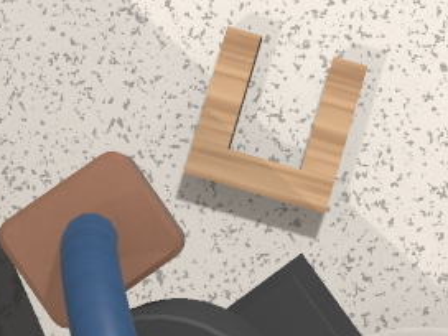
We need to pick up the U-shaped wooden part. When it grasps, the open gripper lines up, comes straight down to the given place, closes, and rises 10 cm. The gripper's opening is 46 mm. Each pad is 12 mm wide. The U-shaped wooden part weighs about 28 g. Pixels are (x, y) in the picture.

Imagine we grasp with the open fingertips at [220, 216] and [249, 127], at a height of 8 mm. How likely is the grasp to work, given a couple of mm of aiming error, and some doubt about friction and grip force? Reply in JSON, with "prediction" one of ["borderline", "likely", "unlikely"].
{"prediction": "borderline"}
